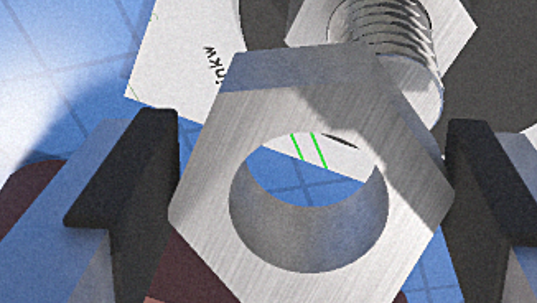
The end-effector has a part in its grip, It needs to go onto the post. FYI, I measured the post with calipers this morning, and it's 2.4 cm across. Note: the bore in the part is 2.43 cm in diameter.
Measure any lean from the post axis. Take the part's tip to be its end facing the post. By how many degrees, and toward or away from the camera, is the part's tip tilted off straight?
16.2 degrees, away from the camera.

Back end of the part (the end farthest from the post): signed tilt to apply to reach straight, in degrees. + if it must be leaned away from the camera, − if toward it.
16.2°

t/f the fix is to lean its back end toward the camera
false

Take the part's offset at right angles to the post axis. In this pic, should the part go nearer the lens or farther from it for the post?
Farther

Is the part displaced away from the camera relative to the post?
No

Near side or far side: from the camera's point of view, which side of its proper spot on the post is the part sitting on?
Near side

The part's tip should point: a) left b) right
b

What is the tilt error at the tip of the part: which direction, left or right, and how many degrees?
Left, 2.1°

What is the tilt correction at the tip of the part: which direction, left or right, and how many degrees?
Right, 2.1°

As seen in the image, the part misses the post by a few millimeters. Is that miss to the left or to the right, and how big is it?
To the left, 14.0 mm
